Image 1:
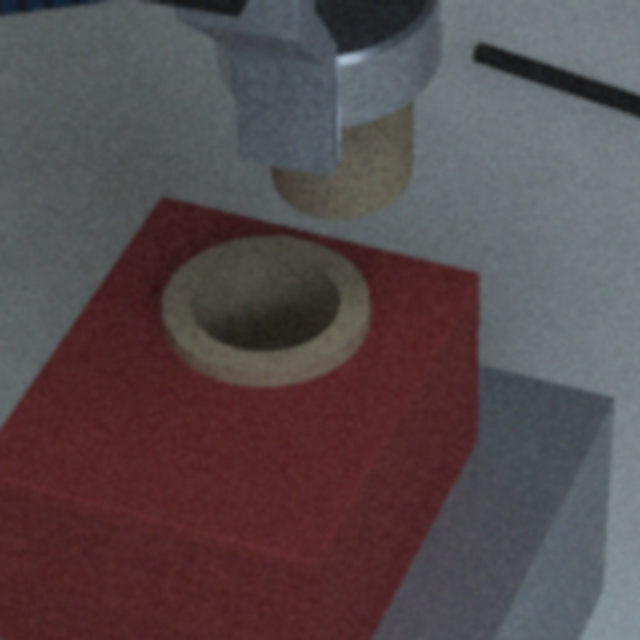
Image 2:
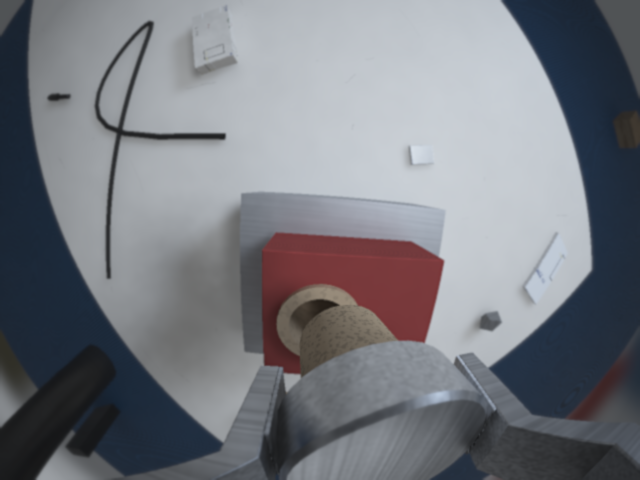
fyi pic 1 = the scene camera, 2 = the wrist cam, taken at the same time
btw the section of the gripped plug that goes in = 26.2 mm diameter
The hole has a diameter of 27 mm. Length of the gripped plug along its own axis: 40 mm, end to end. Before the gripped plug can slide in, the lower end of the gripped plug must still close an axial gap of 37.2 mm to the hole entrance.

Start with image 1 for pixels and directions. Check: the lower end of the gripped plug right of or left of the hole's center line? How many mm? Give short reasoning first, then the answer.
Tip at (342, 169), hole at (265, 302)
Gap along the axis ≈ 37.2 mm
Pushed straight in, it lands at (347, 338)
Its miss has a component of 80.2 px right
Scale that way ≈ 5.57 px/mm
Offset = 80.2 / 5.57 = 14.4 mm
So: Right, 14.4 mm

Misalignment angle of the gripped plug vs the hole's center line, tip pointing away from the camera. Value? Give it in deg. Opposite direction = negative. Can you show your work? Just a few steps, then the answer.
If it were straight, the gripped plug would be seen about 52° from end-on
It's seen about 47° from end-on
Its back end leans 52 - 47 = 5° toward the camera, so its tip points away from the camera
So: 5

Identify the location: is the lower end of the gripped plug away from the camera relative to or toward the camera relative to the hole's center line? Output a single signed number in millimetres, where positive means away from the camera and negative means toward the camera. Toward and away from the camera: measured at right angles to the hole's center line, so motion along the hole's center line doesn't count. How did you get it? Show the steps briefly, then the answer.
Image 1: tip at (342, 169), hole at (265, 302)
Image 2: tip at (342, 342), hole at (319, 326)
Let g be the gap along the axis, d the offset away from image 1's camera, and s the offset to the right in image 1
s ≈ 14.4 mm
In image 1 it looks 21.5 mm out along the axis: 0.77 g + 0.64 d - 0.01 s = 21.5
In image 2 it looks 6.1 mm across the axis (right is positive): -0.96 d - 0.29 s = 6.1
Solving: g = 37.0 mm, d = -10.7 mm
So: -10.7

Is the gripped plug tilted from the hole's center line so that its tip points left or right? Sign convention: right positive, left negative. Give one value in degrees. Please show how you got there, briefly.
Tip at (342, 169)
30 mm back along its center line: (328, 31)
If it were straight, that would be at (337, 19)
The difference has a component of 9.8 px left
At about 6.22 px/mm, that's 9.8 / 6.22 = 1.6 mm
Its back end leans asin(1.6 / 30) = 3° that way, so its tip points right
So: 3
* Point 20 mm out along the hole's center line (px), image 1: (260, 214)
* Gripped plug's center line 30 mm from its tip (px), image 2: (377, 427)
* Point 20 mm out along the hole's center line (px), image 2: (321, 354)
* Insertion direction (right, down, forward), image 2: [-0.03, -0.20, 0.98]
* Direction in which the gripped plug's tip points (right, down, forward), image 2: [-0.14, -0.22, 0.97]
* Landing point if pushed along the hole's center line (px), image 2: (332, 290)
